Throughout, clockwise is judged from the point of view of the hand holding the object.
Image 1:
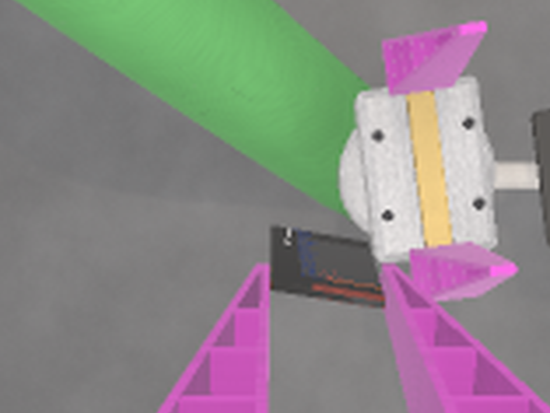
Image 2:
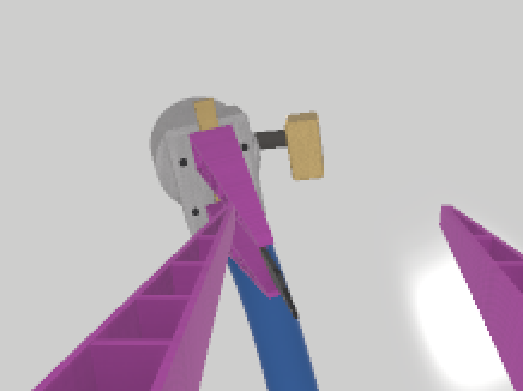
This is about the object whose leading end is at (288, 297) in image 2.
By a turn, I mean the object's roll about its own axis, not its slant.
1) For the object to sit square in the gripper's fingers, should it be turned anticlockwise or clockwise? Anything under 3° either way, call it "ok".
anticlockwise
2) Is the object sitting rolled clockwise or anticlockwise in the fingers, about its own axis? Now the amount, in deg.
clockwise, 10°
